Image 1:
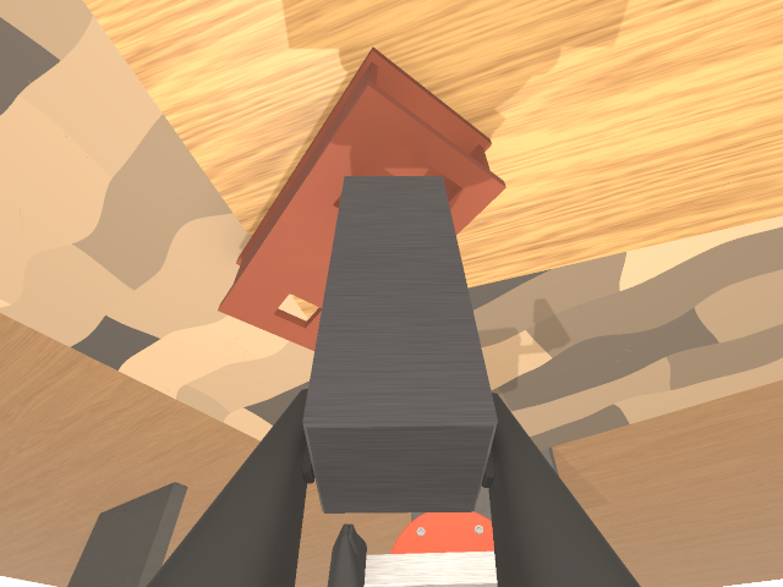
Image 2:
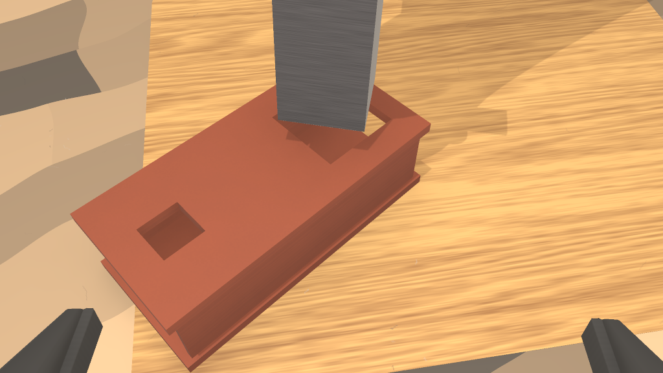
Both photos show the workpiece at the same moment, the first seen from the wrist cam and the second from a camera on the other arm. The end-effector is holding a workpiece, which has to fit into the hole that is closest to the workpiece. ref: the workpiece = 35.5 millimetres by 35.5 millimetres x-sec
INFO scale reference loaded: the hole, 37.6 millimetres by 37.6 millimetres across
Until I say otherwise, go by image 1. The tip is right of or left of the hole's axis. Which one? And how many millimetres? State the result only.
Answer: 1.2 mm left
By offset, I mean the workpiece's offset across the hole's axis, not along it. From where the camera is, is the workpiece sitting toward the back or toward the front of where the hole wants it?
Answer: back
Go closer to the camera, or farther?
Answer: Closer.
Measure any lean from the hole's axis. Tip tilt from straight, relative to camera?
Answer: 5° away from the camera.
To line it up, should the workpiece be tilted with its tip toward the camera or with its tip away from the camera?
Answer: Tilt it 5° with its tip toward the camera.
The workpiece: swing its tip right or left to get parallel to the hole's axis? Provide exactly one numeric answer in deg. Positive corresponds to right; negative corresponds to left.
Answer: 1
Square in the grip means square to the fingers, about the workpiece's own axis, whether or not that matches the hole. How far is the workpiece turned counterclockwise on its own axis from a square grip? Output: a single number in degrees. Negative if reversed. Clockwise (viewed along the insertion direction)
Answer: 0
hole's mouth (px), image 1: [396, 196]
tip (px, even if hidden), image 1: [393, 218]
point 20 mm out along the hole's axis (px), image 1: [396, 226]
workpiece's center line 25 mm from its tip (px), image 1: [394, 255]
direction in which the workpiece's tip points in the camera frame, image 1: [-0.01, -0.64, 0.77]
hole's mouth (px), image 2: [331, 118]
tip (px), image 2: [328, 99]
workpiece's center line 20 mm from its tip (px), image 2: [329, 60]
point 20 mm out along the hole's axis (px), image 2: [331, 84]
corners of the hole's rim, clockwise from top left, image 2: [272, 117], [332, 77], [391, 119], [330, 164]
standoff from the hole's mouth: 12.7 mm
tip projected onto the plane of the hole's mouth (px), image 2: [328, 120]
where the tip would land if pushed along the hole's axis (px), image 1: [393, 200]
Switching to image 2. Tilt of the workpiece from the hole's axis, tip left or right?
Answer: left
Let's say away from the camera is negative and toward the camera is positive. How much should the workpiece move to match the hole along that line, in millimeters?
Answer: -1.3 mm
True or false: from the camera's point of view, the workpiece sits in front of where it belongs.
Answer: True
